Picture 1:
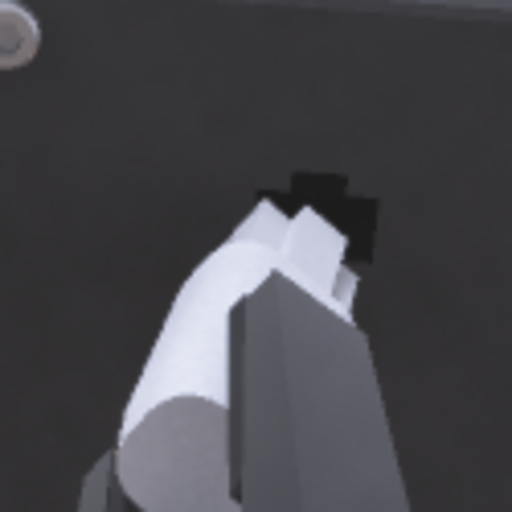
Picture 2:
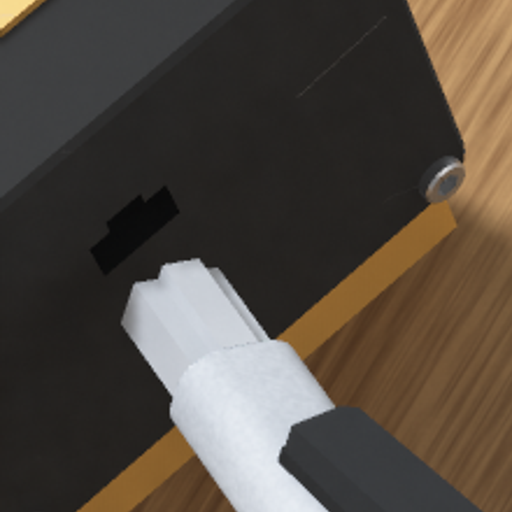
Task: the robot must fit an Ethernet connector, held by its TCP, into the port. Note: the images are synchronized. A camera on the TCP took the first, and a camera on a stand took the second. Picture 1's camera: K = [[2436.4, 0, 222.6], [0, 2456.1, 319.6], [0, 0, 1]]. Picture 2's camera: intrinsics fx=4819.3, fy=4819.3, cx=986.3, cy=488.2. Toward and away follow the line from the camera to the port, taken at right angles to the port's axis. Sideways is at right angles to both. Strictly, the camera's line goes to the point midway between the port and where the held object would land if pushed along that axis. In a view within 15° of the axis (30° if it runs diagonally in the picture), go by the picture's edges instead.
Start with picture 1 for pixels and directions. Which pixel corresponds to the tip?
(289, 261)
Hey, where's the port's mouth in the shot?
(314, 226)
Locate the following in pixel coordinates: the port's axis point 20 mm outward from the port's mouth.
(322, 321)
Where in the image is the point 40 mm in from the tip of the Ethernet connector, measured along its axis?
(224, 444)
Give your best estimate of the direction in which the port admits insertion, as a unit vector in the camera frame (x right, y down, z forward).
[0.00, -0.46, 0.89]
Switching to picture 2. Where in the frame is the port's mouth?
(135, 230)
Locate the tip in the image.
(168, 294)
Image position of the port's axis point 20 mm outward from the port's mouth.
(240, 332)
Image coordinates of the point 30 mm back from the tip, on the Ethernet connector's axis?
(292, 467)
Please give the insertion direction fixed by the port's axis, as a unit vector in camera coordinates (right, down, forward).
[-0.69, -0.63, 0.36]
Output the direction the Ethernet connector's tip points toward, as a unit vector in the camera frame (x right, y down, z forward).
[-0.56, -0.69, 0.46]
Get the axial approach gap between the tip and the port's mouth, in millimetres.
10.1 mm
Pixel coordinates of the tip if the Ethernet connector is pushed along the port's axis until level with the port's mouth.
(115, 242)
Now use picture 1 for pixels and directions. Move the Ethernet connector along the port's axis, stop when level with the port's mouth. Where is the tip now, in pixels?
(287, 215)
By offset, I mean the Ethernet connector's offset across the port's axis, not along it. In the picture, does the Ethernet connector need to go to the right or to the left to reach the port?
It needs to go to the right.
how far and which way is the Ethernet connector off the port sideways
2.6 mm left
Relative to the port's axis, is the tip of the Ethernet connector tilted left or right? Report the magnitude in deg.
right, 8°
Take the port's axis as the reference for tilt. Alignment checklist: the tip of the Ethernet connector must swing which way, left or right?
left
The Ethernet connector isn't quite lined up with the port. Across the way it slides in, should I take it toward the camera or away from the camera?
away
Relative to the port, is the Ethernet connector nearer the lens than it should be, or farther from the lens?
Nearer
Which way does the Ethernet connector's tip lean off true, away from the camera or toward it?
Away
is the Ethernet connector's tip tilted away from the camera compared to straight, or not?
yes
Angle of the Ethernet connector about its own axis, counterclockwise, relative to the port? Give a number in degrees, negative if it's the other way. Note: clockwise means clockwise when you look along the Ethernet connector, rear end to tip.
-35
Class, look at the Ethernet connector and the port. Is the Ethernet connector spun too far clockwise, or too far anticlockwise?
clockwise
